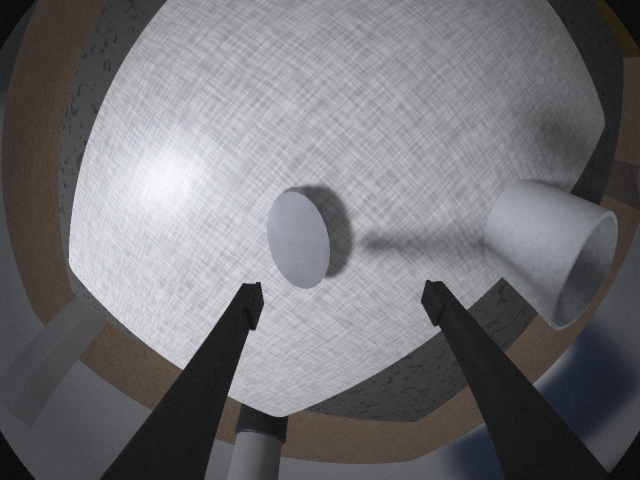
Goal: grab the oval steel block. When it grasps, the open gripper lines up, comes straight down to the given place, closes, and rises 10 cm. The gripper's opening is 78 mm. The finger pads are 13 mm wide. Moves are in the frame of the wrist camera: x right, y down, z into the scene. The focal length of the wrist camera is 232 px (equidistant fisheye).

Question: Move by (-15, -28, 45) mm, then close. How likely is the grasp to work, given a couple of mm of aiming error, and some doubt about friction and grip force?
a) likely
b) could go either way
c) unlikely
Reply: a
